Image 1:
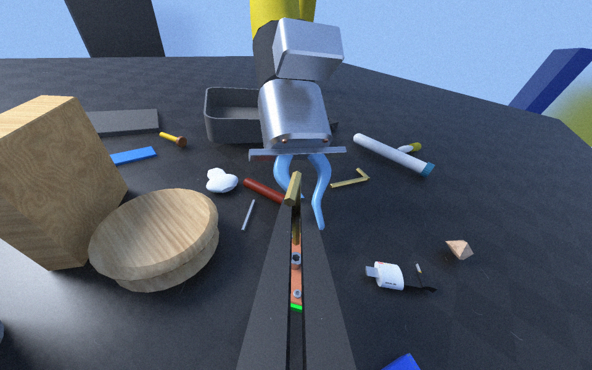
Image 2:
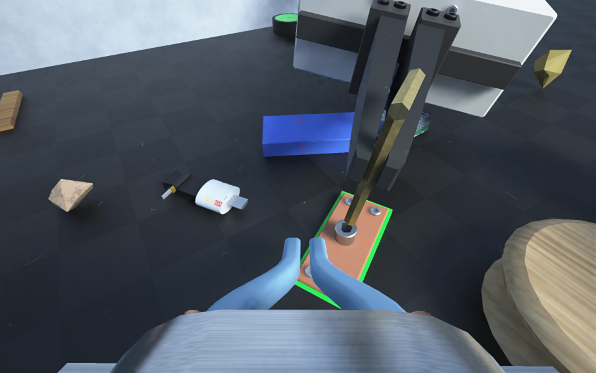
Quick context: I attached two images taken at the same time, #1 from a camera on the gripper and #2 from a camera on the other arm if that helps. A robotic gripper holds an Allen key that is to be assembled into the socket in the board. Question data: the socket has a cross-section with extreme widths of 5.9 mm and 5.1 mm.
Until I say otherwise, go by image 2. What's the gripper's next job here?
Swing the Allen key's back end 9 degrees to the left, pivoting on its tip. Move the Allen key 1.2 mm to the left and 4.2 mm away from the viewer. Then guide it straight in.

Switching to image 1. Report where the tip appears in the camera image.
(296, 242)

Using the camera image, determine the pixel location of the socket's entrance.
(296, 257)

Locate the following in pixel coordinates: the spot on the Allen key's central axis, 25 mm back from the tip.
(296, 217)

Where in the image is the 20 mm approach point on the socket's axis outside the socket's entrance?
(300, 240)

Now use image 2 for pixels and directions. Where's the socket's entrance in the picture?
(346, 227)

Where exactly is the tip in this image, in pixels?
(350, 220)

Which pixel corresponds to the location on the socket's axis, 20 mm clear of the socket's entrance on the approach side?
(350, 199)

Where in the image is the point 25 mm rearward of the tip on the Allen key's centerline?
(367, 180)

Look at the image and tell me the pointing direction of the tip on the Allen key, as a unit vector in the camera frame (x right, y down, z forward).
[-0.10, 0.64, 0.76]

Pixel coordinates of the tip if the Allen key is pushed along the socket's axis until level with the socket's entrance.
(347, 235)

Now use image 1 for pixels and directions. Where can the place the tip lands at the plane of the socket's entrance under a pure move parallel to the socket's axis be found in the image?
(293, 252)
